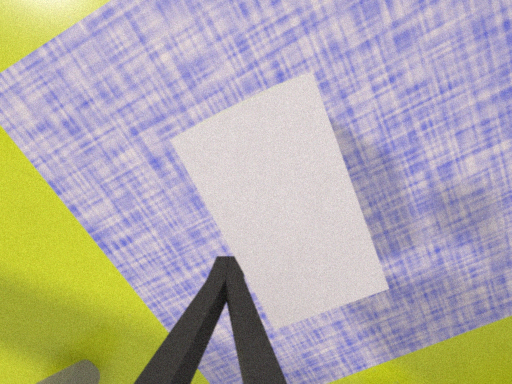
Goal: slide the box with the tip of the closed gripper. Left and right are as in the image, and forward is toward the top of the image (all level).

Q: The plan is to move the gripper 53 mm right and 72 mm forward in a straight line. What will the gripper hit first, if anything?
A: The box
